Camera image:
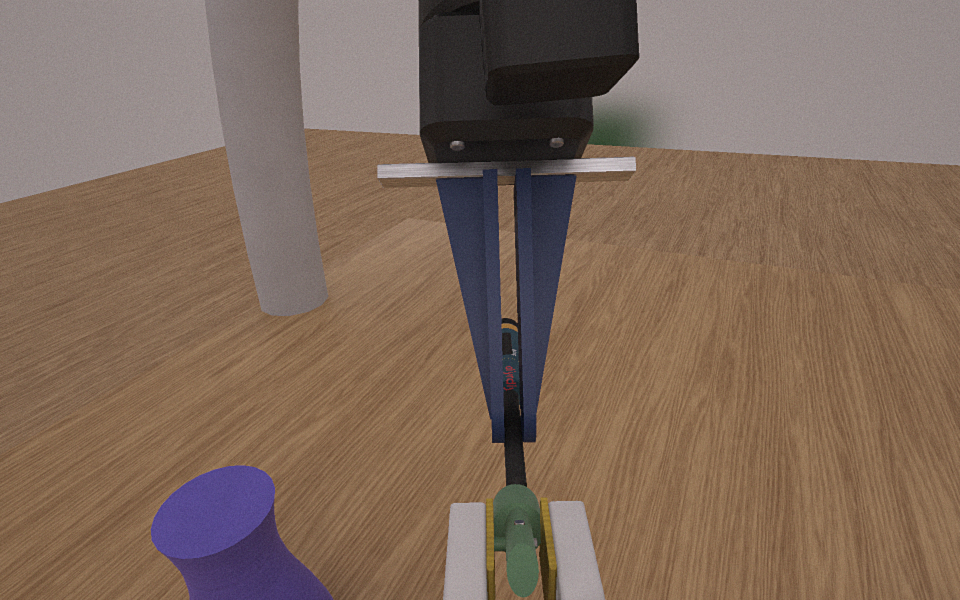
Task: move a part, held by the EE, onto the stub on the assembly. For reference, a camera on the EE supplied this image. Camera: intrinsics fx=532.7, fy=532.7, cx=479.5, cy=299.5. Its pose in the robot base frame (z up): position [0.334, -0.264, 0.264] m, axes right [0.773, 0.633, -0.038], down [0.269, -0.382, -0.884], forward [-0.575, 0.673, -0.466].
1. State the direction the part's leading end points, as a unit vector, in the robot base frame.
[-0.53, 0.67, -0.52]
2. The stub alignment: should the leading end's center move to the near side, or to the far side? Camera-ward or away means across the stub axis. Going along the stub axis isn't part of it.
Far side
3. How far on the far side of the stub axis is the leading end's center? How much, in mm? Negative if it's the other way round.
-1.8
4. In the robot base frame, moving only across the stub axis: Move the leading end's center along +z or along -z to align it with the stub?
-z
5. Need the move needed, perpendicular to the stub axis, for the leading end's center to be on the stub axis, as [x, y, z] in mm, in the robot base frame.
[0.7, 0.5, -1.8]
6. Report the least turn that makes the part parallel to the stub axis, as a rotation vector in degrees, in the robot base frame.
[23, 18, 0]
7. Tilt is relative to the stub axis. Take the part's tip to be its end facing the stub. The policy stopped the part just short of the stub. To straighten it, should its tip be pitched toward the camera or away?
Its tip should be pitched toward the camera.
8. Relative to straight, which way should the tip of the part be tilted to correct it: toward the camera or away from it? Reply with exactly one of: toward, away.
toward
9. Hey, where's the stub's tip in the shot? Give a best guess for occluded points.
(516, 489)
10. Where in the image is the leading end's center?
(515, 507)
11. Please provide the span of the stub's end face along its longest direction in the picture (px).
11
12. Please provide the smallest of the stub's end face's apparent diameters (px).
8
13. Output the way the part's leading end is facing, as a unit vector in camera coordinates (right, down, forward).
[0.03, 0.06, 1.00]
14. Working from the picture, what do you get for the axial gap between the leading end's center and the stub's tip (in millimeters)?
9.0
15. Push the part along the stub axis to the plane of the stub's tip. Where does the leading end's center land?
(514, 485)
